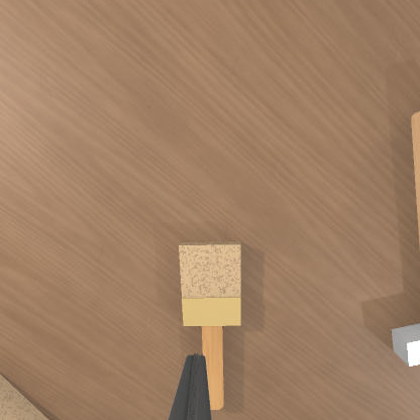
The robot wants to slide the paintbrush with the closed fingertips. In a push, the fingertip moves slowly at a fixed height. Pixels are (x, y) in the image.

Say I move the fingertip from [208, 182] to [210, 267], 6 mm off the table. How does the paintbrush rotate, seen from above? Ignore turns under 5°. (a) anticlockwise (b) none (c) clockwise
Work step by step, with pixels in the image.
In the image, it goes mostly down.
The center of mass is at [212, 315].
The push's line passes through the center of mass.
Pushing down, through the center of mass, slides it with almost no turn.
Answer: b
